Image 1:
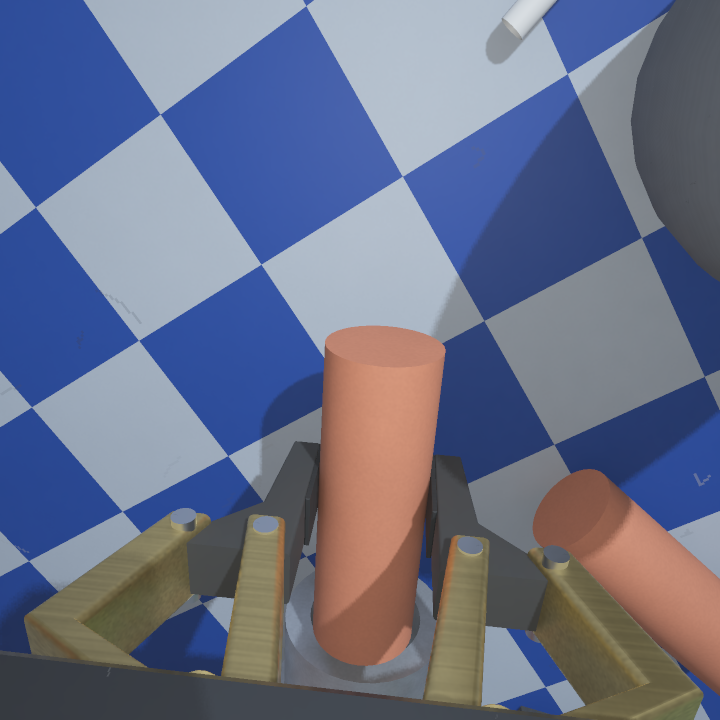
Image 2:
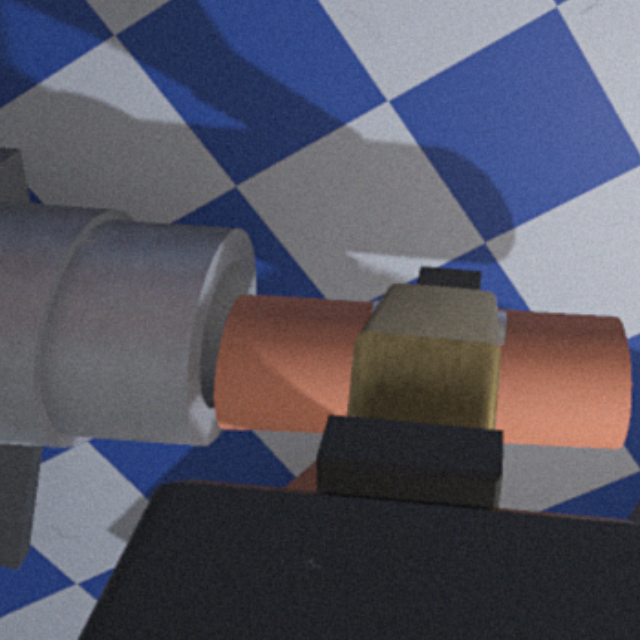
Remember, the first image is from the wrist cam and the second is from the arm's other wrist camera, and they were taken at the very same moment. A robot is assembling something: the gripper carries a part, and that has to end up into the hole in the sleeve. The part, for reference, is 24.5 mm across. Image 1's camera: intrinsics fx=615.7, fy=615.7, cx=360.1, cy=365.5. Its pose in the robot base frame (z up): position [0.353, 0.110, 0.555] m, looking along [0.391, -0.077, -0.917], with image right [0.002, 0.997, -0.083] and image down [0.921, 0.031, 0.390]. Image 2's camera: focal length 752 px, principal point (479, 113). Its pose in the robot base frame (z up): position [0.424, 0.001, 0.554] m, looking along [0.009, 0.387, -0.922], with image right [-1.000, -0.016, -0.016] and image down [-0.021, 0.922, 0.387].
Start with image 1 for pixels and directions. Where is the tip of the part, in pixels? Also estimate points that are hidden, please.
(362, 625)

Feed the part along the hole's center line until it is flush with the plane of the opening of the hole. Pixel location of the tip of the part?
(361, 637)

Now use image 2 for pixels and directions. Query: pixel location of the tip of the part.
(234, 359)

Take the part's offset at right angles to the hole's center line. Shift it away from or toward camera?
Away

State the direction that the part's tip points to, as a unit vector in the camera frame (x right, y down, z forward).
[-1.00, -0.07, -0.04]

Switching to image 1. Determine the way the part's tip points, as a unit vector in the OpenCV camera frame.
[-0.06, 0.93, 0.37]

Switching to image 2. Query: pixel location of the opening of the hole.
(225, 333)

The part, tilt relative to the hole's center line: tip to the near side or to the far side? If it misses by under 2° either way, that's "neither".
neither

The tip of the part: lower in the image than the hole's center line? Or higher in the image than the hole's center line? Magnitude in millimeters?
Lower, 5 mm

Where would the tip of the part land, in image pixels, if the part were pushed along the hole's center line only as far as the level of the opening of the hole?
(212, 358)

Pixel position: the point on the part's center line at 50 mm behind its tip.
(493, 373)

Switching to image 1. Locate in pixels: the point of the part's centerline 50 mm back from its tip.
(376, 448)

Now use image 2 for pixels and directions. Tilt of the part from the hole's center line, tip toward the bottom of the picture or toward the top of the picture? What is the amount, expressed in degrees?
Down, 1°

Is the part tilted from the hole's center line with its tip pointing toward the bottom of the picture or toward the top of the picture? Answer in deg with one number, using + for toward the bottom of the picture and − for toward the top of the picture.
1

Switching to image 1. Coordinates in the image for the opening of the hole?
(365, 614)

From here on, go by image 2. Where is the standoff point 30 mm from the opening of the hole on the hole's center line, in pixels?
(374, 343)

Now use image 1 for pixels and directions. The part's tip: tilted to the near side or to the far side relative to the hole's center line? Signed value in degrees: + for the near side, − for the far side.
1
